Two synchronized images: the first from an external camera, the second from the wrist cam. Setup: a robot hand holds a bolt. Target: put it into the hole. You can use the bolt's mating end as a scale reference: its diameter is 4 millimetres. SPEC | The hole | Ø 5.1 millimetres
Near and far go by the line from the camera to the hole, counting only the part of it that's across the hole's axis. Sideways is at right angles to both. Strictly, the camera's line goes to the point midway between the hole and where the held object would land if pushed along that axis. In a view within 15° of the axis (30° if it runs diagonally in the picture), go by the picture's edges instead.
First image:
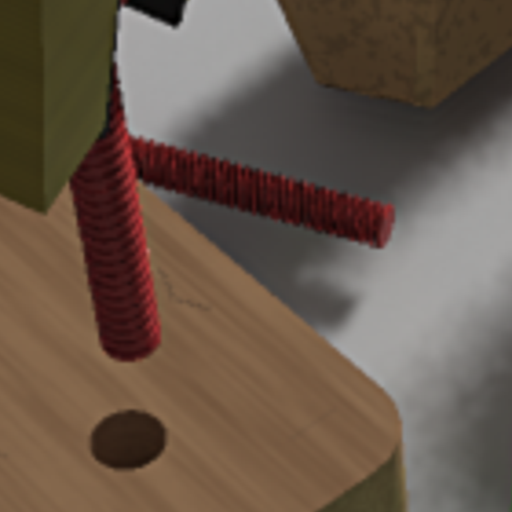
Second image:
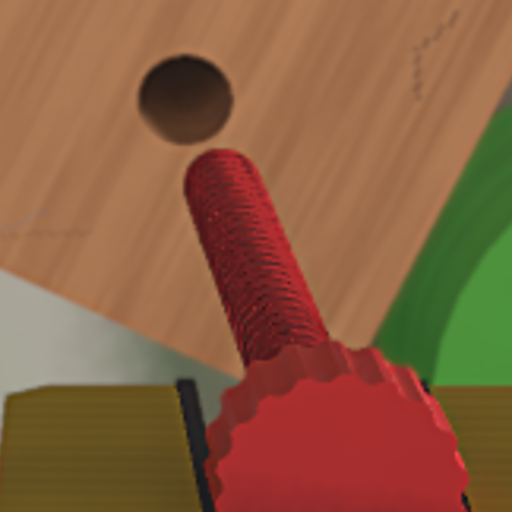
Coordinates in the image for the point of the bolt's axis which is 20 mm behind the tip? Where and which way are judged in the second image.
[286, 351]

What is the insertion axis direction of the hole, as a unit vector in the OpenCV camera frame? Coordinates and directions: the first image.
[0.09, 0.55, 0.83]

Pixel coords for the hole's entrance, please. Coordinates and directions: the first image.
[128, 440]

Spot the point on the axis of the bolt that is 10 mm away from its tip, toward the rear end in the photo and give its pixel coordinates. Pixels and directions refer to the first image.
[110, 225]

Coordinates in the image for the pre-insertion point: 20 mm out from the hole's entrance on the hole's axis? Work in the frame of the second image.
[240, 242]

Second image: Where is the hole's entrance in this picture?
[185, 100]

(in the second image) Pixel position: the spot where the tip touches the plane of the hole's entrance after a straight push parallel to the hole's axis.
[197, 121]

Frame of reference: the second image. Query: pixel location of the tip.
[221, 183]

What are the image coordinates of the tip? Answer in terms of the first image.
[131, 340]

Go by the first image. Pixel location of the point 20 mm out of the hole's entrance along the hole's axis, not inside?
[86, 218]

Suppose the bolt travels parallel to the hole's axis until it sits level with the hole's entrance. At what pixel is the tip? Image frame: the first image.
[148, 438]

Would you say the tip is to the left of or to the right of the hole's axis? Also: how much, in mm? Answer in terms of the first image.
1.3 mm right

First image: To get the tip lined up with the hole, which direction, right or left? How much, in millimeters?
1.3 mm left

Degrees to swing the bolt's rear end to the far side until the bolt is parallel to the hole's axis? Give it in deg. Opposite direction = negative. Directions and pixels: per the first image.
0
